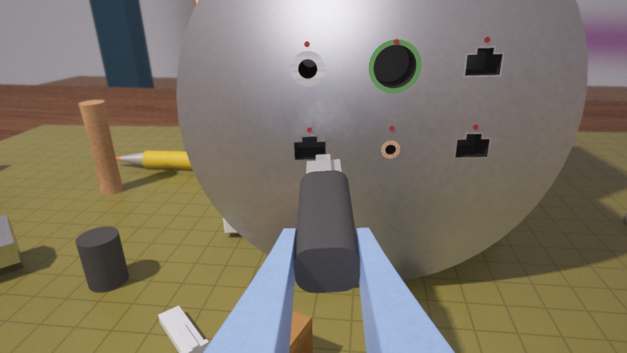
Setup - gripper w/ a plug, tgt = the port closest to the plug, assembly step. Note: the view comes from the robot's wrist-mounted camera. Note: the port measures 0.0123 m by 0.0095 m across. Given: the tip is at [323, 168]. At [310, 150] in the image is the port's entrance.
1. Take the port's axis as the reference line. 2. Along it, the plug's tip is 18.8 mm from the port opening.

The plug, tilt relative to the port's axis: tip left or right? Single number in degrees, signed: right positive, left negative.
-0.8
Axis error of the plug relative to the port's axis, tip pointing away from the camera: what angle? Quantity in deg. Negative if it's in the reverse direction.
-3.3
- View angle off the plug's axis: 25.2°
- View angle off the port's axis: 19.5°
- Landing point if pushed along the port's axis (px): [323, 150]
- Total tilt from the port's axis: 3.4°
